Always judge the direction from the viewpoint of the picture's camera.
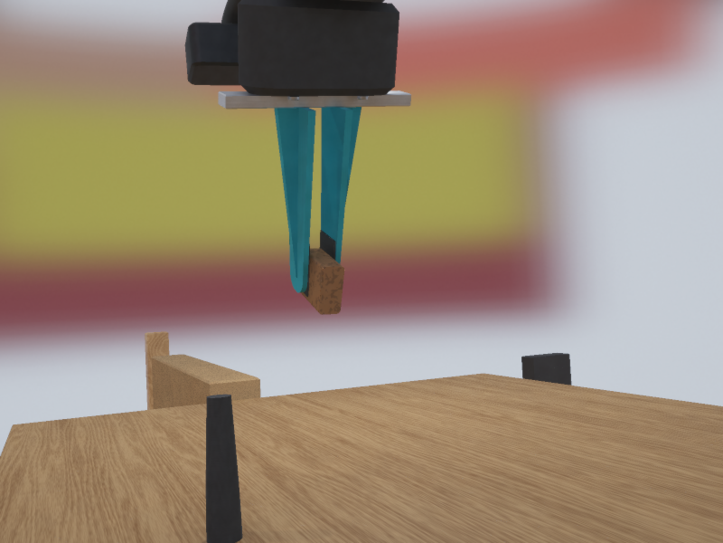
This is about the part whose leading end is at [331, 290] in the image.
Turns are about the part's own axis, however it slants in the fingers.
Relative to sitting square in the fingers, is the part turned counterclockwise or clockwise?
Clockwise
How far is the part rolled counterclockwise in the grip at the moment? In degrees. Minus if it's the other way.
-5
